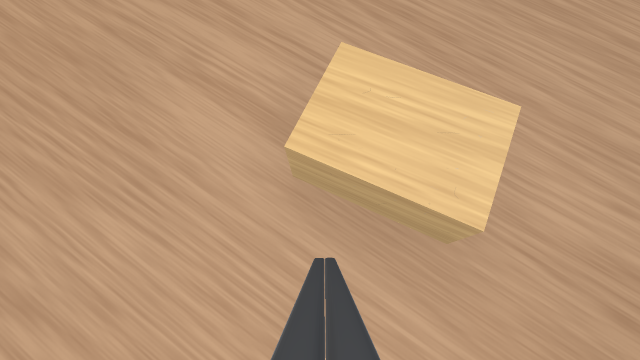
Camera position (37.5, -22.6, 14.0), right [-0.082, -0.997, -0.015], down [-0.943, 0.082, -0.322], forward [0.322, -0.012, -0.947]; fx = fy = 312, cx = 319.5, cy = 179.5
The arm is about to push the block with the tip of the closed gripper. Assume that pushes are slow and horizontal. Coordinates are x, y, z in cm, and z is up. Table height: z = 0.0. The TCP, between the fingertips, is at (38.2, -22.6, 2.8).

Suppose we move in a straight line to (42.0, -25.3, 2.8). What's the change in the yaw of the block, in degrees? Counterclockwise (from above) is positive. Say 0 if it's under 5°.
0

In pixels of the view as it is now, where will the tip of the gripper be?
(384, 158)

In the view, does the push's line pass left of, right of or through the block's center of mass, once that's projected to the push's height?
Through it
